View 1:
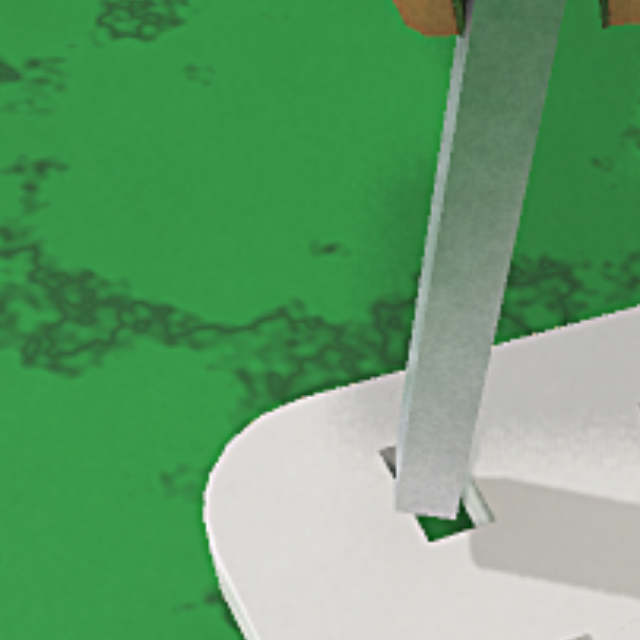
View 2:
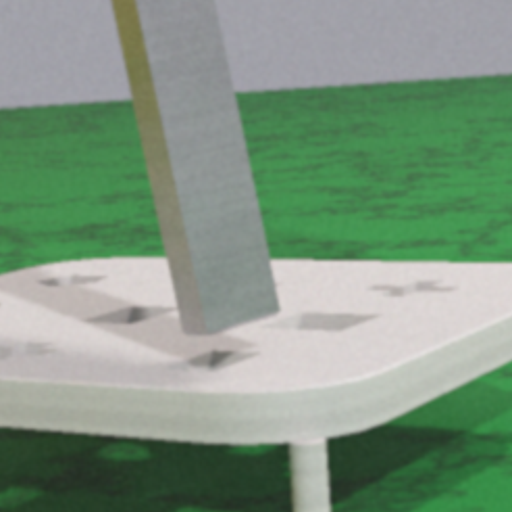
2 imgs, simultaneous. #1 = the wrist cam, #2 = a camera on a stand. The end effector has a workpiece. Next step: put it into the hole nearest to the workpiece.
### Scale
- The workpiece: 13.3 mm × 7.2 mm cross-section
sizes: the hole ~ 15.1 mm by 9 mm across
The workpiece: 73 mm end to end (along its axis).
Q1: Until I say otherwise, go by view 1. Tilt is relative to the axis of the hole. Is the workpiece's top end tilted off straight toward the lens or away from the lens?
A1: Away from the lens, 6 degrees.
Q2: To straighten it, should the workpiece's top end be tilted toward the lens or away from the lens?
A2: Toward the lens, 6 degrees.
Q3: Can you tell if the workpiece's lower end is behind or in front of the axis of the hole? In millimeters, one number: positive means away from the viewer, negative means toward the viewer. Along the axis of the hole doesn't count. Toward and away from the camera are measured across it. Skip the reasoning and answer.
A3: -3.0
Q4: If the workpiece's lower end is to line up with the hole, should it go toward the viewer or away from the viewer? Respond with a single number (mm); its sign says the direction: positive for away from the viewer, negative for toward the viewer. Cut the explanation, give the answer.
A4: +3.0
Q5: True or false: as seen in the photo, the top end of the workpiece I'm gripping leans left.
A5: False
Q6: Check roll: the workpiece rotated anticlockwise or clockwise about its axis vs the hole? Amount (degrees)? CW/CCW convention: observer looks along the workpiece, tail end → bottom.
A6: 26 degrees clockwise
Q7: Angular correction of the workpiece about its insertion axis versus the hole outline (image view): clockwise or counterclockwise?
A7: counterclockwise
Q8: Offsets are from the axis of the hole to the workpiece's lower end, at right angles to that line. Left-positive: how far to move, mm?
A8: -1.4 mm
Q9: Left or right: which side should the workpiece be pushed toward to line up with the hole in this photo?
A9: right
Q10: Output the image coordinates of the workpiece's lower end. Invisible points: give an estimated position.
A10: (425, 477)
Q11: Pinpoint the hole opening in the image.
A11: (437, 485)
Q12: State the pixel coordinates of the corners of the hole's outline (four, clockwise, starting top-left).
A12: (378, 450), (444, 430), (496, 520), (429, 542)
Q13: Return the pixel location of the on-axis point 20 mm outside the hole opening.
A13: (441, 372)
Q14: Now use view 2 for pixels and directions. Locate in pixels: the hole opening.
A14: (212, 360)
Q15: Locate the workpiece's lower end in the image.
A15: (232, 325)
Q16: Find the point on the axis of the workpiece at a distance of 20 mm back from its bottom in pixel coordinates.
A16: (204, 195)
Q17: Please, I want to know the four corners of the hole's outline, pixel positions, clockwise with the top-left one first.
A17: (160, 369), (213, 350), (264, 352), (212, 372)
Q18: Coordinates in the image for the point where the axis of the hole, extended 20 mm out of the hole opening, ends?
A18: (204, 228)
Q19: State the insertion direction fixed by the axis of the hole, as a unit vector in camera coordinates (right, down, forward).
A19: [0.07, 0.99, 0.10]
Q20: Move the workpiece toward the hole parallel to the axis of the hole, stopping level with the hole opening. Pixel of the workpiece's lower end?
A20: (234, 359)
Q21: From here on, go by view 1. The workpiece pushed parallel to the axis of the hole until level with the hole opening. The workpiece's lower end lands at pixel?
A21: (424, 503)
